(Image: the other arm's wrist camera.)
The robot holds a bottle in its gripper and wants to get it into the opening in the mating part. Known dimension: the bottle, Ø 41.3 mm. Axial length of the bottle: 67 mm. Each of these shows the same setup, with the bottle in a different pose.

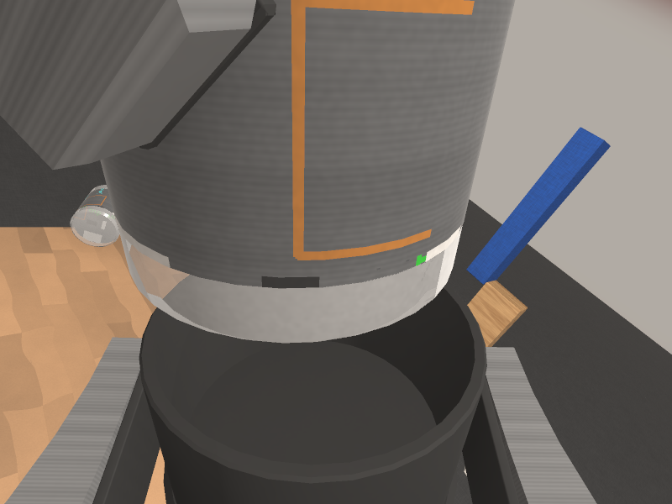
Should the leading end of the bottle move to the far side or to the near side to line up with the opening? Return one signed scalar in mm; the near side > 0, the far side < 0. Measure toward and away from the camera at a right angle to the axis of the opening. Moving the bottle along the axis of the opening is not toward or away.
-1
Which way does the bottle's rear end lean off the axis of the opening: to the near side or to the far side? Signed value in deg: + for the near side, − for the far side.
0
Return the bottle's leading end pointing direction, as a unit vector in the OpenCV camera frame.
[-0.05, 0.85, 0.52]

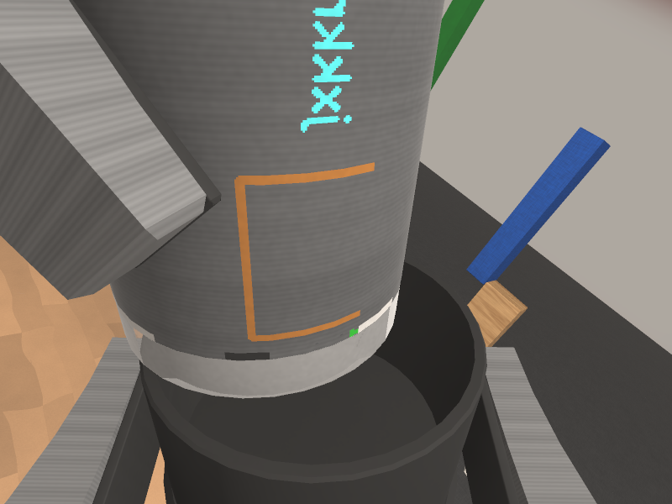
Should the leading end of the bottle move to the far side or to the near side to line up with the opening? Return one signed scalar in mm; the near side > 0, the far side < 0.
4
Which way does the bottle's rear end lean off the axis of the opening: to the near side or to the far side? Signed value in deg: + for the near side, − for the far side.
0
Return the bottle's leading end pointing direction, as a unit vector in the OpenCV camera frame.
[-0.05, 0.85, 0.52]
